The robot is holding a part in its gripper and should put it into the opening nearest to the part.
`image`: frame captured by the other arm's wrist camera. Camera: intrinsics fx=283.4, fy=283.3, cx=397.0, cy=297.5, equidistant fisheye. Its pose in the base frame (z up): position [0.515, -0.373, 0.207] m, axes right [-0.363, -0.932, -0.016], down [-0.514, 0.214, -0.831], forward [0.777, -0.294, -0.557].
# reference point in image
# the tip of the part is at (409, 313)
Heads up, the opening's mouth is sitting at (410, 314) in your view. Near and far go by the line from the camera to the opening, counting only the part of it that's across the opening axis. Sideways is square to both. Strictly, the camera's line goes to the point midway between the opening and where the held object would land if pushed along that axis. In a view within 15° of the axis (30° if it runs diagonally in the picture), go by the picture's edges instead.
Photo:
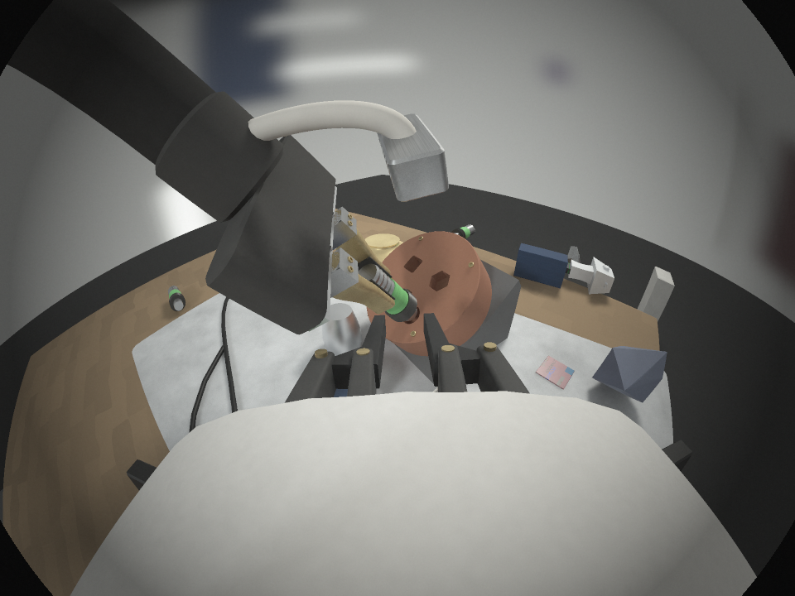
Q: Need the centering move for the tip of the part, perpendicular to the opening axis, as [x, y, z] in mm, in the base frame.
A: [0.1, 0.2, -0.2]

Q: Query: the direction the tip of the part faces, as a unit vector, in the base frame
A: [0.13, -0.59, -0.79]

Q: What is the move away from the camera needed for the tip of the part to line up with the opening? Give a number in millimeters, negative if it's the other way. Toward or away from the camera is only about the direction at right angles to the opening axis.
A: 0.1
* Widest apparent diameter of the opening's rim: 20 px
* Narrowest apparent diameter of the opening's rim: 15 px
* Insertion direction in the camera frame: [0.52, 0.46, 0.72]
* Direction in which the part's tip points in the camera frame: [0.52, 0.47, 0.72]
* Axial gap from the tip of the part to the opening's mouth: 2.2 mm
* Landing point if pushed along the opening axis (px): (411, 314)
